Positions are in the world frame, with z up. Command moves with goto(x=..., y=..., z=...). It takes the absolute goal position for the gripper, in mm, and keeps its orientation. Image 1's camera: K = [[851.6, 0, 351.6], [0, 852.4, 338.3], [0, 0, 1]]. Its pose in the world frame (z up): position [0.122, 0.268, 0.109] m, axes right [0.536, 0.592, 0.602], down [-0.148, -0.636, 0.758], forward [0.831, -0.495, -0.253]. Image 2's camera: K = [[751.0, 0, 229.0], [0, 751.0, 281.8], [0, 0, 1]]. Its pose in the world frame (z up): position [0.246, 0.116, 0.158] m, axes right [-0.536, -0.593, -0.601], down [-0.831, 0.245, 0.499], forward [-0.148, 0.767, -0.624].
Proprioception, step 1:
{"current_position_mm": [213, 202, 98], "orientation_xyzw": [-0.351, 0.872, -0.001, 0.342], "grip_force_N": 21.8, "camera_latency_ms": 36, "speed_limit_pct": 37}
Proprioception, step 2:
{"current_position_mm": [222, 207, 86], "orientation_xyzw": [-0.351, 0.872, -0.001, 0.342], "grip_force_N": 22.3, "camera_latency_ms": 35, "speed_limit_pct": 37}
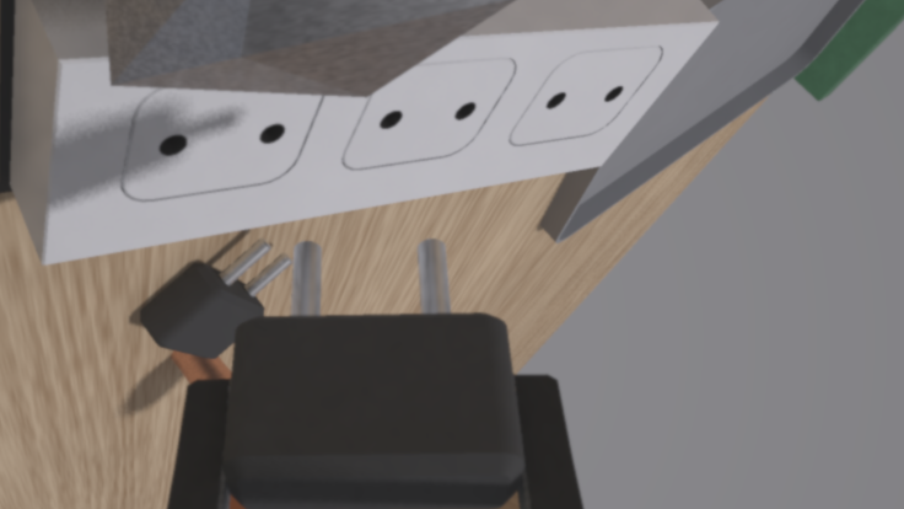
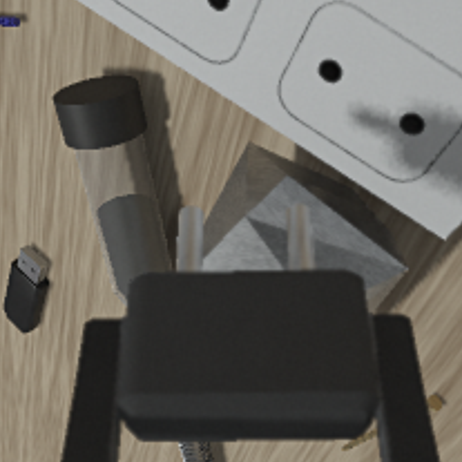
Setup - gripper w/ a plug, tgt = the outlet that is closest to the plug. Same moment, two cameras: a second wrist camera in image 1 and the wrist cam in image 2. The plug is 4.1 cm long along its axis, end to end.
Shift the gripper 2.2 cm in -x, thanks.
goto(x=200, y=207, z=86)
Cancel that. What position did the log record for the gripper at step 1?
[213, 202, 98]
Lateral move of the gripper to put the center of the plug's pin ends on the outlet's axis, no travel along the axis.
goto(x=220, y=194, z=85)
